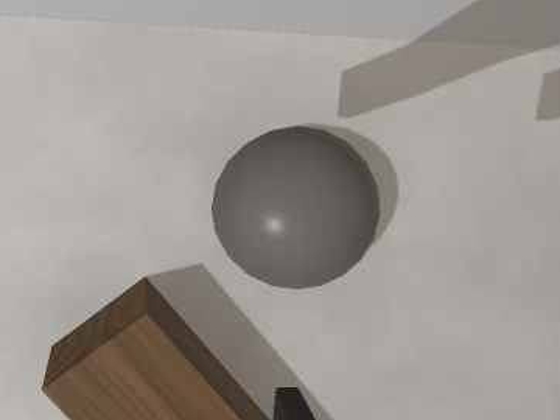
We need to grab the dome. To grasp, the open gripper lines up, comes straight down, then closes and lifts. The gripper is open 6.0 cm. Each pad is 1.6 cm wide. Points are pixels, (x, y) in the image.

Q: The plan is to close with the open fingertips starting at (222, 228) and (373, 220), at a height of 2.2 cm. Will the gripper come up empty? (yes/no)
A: yes
